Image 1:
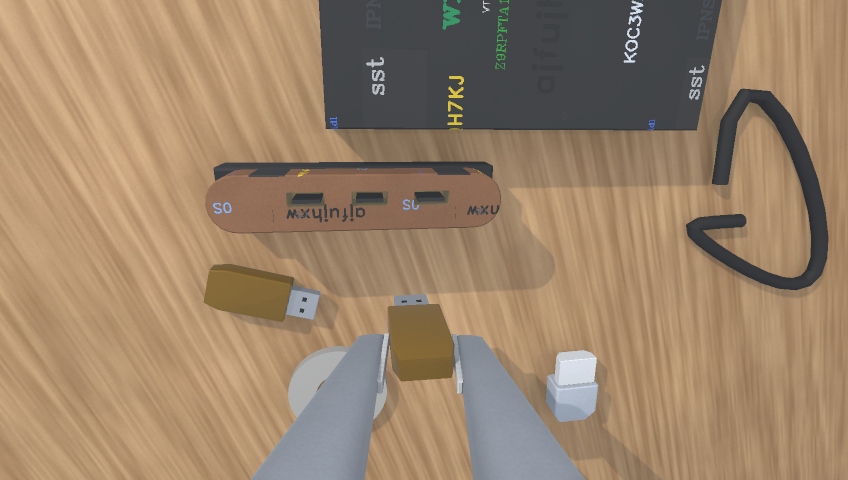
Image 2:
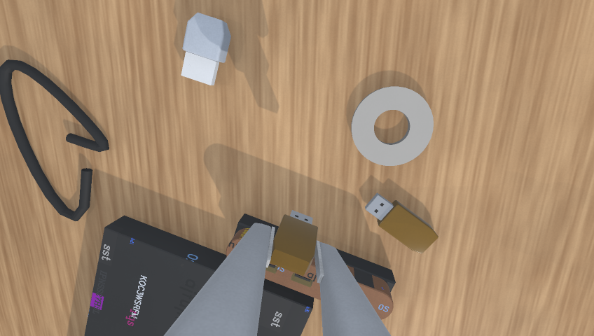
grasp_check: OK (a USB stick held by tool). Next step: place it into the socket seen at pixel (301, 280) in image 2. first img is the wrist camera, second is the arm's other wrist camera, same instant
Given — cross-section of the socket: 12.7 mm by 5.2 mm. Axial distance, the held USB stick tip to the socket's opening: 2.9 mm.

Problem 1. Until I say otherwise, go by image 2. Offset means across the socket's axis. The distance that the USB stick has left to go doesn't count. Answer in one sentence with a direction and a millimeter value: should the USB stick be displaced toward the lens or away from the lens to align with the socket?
It should be displaced 40 mm away from the lens.

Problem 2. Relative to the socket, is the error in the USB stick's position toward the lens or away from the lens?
Toward the lens

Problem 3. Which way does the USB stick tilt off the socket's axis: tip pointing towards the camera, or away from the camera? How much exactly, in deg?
0.0°

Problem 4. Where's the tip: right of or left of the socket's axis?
left

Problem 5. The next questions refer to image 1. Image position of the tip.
(409, 300)

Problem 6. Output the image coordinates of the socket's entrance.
(369, 198)

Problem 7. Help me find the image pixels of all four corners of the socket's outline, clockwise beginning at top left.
(351, 191), (387, 191), (388, 205), (351, 206)

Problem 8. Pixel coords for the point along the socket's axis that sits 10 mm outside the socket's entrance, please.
(370, 205)

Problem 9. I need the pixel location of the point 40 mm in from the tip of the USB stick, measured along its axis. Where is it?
(424, 360)

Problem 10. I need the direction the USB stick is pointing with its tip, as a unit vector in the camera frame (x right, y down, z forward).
[-0.13, -0.30, 0.94]

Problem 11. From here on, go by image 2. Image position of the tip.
(301, 217)

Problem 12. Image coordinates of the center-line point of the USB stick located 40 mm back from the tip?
(290, 256)

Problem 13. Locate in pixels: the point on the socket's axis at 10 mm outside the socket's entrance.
(299, 291)

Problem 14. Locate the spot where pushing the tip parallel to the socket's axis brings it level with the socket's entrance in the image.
(301, 215)

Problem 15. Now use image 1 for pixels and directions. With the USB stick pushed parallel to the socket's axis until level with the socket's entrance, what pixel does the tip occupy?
(409, 296)

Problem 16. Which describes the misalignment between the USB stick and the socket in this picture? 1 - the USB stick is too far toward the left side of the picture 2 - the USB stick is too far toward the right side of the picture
2
